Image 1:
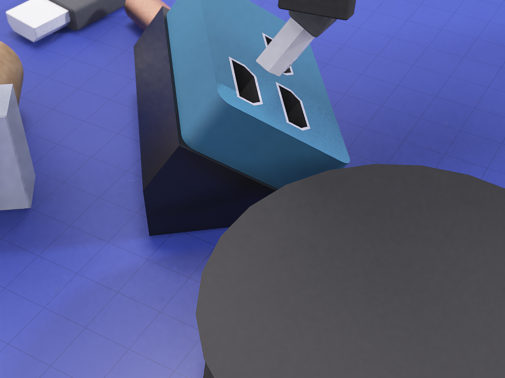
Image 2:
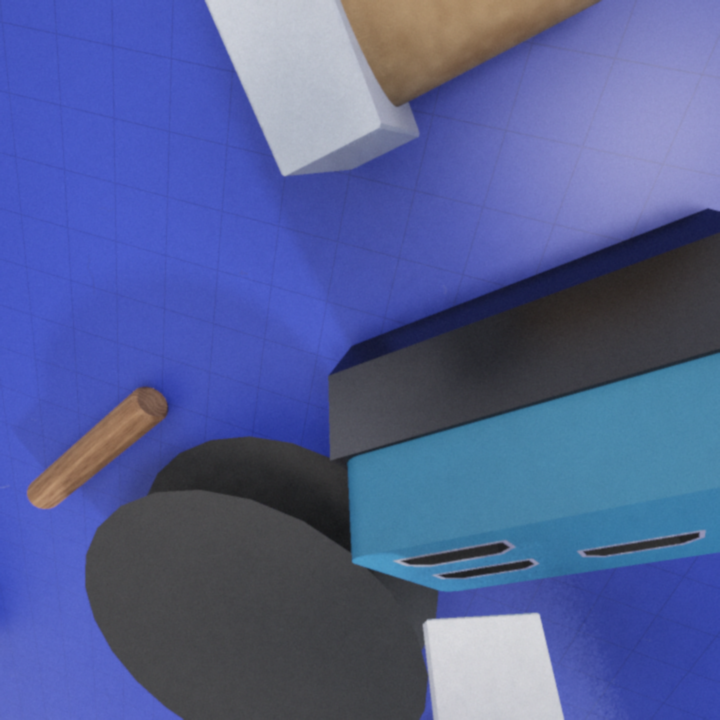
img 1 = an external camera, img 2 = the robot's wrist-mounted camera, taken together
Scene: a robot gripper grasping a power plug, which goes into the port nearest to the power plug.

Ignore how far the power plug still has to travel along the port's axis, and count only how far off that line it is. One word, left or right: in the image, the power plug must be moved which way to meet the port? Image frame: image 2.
left
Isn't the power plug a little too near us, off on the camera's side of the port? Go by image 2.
No
